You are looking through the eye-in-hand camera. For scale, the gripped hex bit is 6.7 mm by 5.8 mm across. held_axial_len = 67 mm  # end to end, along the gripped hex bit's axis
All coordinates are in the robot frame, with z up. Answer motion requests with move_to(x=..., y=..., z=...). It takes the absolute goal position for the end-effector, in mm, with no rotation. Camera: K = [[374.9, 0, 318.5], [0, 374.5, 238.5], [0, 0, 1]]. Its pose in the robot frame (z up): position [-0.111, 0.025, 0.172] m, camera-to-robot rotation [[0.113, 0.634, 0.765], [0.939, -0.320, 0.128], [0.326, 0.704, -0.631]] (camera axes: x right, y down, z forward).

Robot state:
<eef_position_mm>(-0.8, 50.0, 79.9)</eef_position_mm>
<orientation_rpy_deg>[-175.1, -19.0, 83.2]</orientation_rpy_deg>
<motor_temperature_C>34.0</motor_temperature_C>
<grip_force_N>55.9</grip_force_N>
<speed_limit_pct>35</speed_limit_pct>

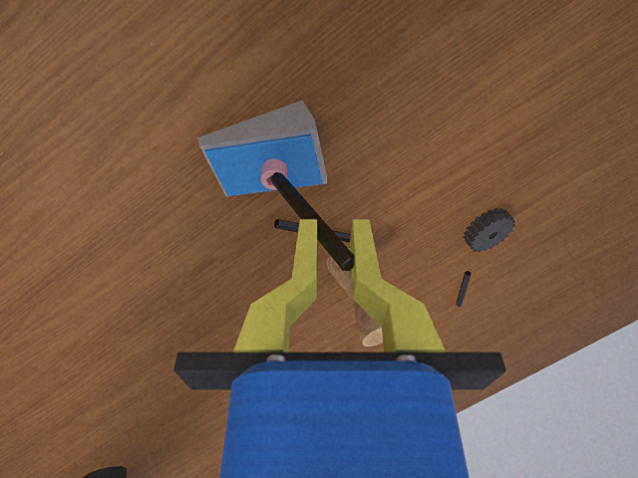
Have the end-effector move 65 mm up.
move_to(x=-0.8, y=50.0, z=144.9)

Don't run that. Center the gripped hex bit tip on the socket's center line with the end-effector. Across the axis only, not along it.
move_to(x=4.1, y=47.5, z=78.9)
